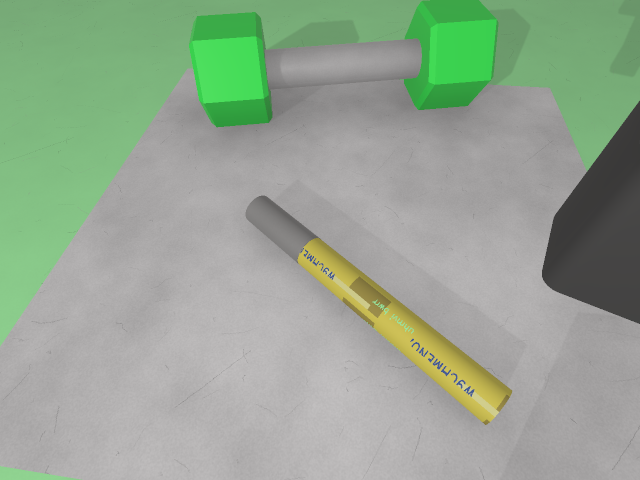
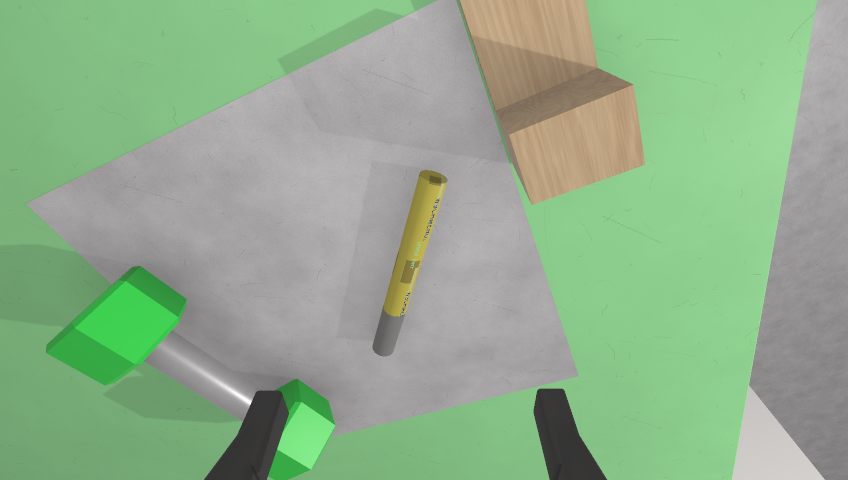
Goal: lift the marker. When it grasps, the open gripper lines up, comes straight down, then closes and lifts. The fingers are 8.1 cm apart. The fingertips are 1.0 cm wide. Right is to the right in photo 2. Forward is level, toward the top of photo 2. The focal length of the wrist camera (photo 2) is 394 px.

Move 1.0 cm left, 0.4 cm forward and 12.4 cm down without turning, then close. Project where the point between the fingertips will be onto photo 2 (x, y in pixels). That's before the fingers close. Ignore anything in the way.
(401, 210)

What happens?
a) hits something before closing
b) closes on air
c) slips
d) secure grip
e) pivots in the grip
d
